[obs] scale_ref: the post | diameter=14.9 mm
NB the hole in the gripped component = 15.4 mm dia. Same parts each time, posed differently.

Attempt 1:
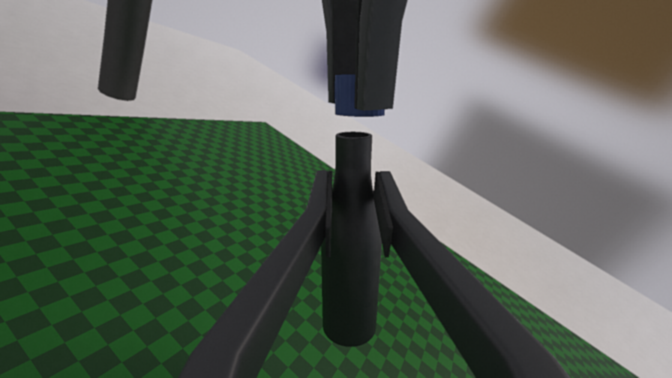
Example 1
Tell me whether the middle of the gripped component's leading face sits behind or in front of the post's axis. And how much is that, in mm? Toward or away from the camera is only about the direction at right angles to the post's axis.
Behind, 1 mm

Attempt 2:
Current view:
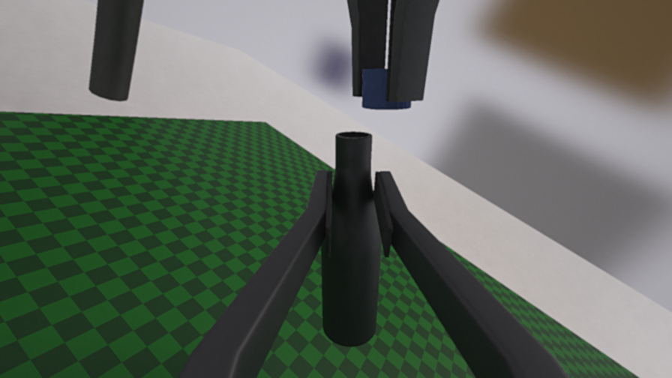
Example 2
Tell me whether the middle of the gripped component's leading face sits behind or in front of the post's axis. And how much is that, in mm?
Behind, 7 mm

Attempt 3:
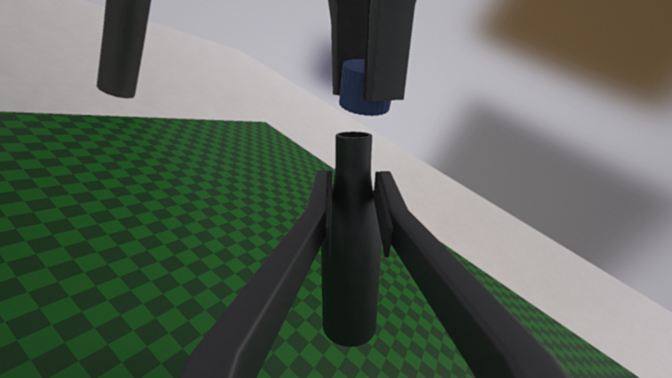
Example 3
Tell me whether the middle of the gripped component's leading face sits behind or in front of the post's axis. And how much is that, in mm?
0 mm

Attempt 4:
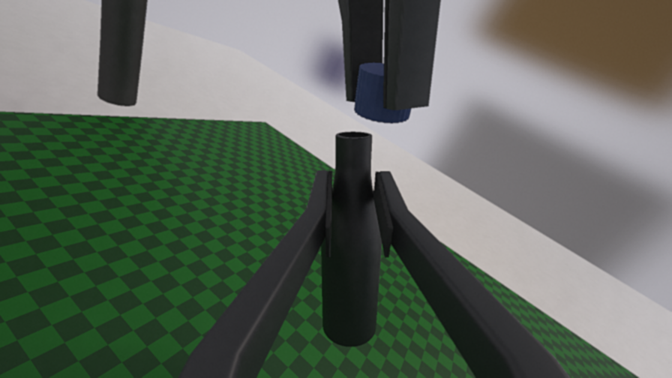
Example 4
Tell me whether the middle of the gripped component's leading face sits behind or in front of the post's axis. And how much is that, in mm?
In front, 11 mm

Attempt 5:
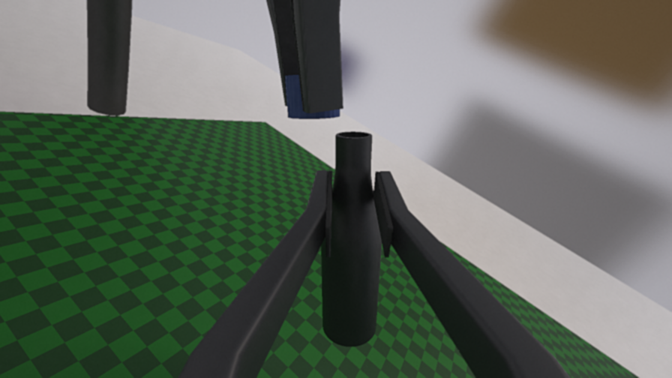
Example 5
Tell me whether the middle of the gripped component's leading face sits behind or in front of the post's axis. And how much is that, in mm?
In front, 5 mm

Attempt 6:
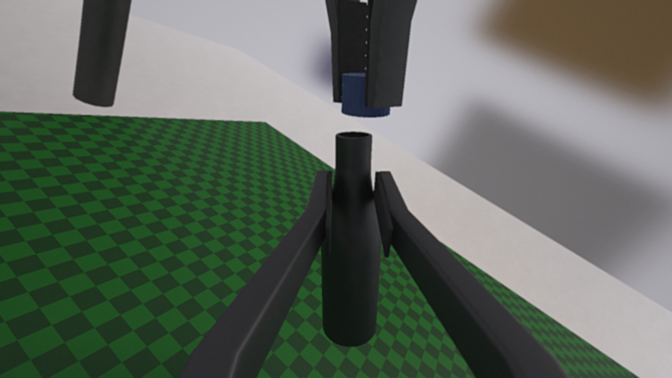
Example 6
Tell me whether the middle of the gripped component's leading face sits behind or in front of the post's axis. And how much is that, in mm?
Behind, 5 mm

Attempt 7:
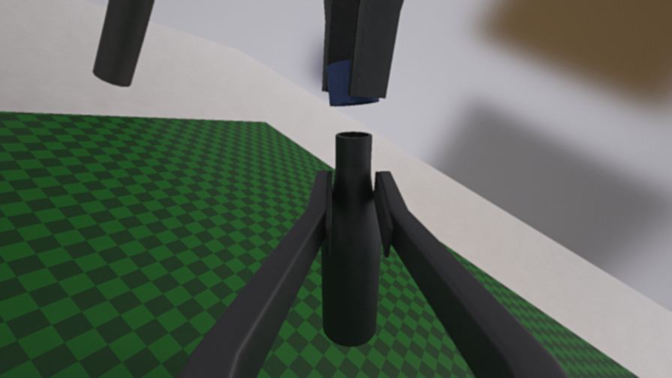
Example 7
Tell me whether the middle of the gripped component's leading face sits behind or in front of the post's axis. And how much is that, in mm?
Behind, 3 mm
